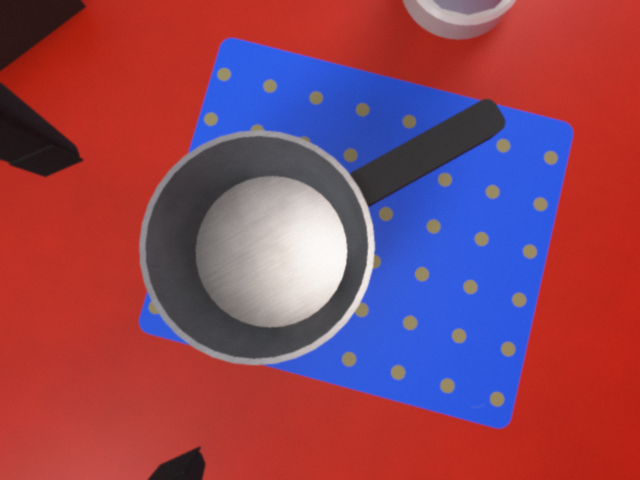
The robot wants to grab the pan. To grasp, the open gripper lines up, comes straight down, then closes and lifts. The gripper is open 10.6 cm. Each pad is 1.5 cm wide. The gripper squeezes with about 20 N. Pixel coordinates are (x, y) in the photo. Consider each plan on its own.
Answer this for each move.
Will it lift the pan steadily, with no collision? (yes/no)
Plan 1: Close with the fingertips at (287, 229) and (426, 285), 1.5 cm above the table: no
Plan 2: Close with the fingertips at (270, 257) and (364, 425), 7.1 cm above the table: no
